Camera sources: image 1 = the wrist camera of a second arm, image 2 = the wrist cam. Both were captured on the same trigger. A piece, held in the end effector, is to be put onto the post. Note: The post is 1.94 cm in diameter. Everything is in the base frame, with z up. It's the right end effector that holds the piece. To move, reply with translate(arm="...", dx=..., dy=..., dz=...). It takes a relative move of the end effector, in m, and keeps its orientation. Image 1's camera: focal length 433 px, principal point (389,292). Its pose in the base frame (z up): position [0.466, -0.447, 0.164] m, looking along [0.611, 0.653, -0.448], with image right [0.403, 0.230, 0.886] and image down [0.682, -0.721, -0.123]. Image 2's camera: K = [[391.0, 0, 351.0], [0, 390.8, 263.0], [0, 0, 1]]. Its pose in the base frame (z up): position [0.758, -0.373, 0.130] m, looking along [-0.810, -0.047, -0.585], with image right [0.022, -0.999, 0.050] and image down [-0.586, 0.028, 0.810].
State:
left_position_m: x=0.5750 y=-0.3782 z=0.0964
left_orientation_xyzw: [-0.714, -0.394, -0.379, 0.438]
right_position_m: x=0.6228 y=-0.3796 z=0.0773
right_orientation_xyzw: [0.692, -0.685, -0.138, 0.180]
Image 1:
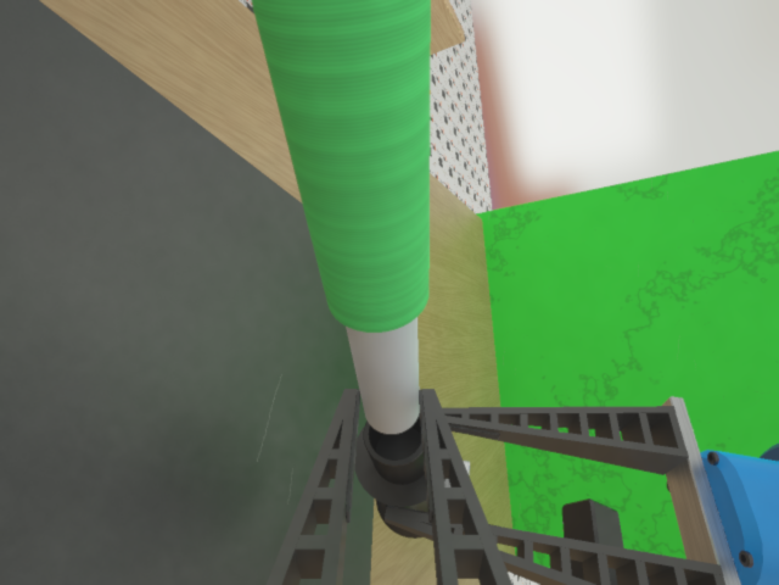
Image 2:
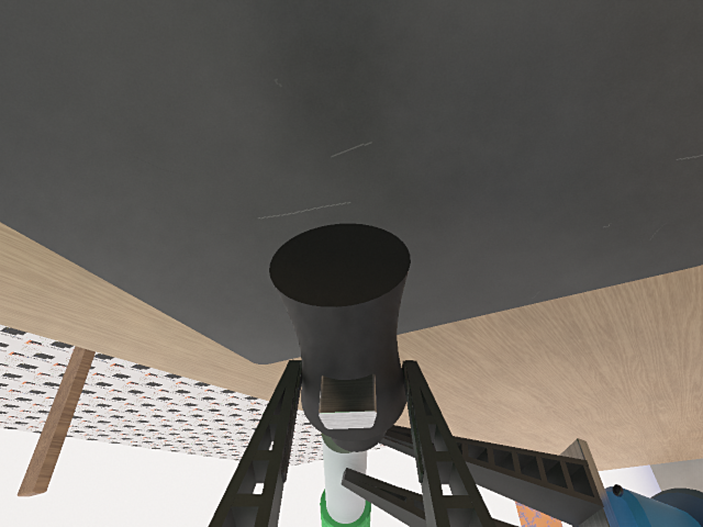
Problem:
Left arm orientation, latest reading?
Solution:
[-0.714, -0.394, -0.379, 0.438]

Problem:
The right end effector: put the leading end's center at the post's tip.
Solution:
translate(arm="right", dx=-0.0082, dy=0.0050, dz=0.0008)

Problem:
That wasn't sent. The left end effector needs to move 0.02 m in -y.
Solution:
translate(arm="left", dx=0.0000, dy=-0.0200, dz=0.0000)
